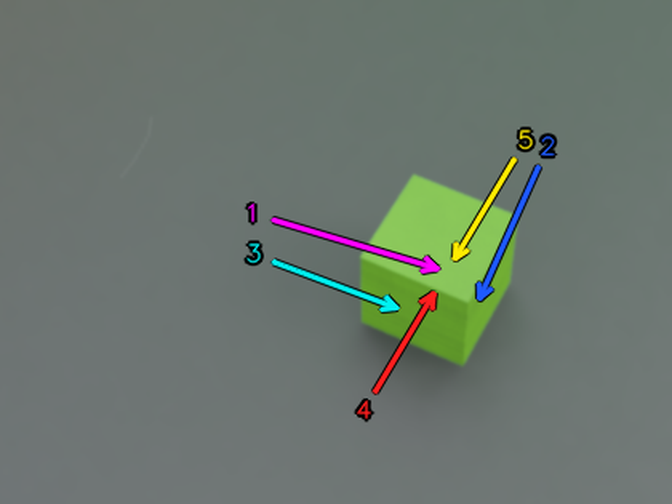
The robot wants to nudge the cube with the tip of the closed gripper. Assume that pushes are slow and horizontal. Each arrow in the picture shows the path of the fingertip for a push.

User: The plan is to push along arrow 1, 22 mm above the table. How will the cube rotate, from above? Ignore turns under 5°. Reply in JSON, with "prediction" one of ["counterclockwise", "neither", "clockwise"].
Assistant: {"prediction": "counterclockwise"}
